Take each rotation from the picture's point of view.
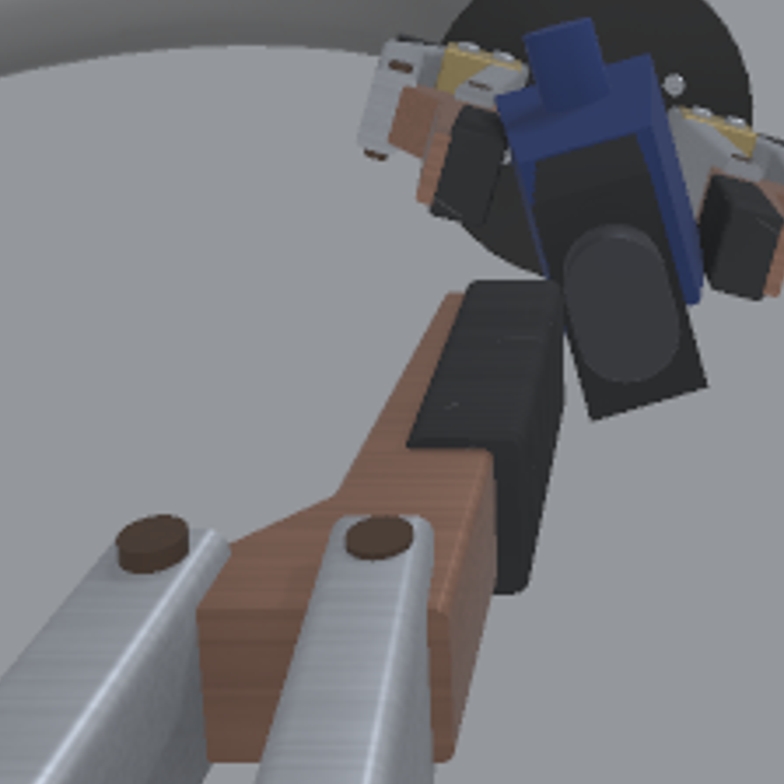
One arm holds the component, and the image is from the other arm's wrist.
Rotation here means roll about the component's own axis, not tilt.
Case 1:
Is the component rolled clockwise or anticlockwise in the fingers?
anticlockwise
